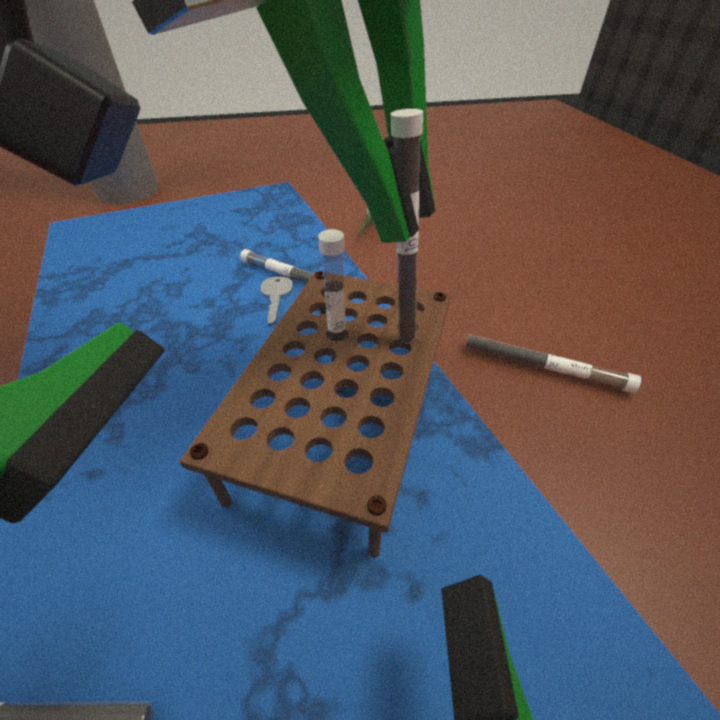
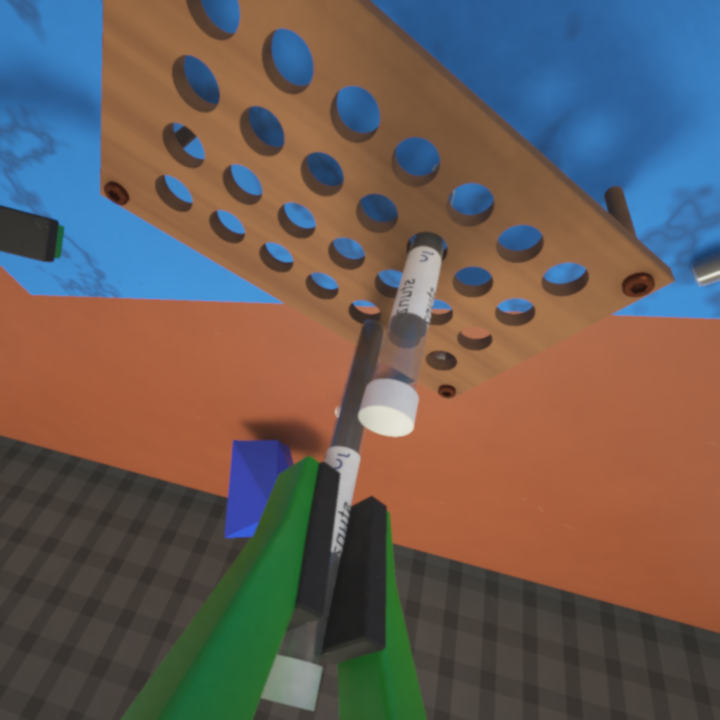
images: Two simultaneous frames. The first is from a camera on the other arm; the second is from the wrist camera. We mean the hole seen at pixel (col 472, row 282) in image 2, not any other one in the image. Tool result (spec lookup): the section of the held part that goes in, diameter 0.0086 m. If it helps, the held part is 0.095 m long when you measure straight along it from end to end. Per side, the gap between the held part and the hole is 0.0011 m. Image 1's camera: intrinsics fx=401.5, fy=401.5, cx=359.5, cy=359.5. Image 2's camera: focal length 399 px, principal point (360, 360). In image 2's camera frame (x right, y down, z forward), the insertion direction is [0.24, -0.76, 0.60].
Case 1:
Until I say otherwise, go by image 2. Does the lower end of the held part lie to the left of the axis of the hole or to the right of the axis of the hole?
Left

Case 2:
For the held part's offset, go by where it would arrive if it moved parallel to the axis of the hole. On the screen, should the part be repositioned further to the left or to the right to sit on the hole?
It should be repositioned further to the right.

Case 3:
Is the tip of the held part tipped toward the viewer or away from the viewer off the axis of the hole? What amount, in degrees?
Away, 4°

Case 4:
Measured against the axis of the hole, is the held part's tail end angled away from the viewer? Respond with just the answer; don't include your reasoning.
No
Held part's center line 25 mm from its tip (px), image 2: (359, 387)
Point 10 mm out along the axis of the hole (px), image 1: (347, 298)
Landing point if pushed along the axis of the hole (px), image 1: (407, 341)
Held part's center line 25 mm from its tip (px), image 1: (407, 295)
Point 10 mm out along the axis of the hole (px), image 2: (469, 307)
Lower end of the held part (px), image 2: (373, 328)

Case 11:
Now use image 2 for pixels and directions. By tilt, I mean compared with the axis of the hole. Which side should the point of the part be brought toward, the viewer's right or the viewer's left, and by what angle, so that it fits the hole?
The viewer's right, 3°
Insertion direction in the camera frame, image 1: [0.00, 0.70, 0.71]

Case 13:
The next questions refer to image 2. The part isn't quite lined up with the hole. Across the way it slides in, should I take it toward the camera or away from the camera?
toward
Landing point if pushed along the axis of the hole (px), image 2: (374, 324)
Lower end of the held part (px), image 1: (407, 338)
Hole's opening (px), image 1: (347, 314)
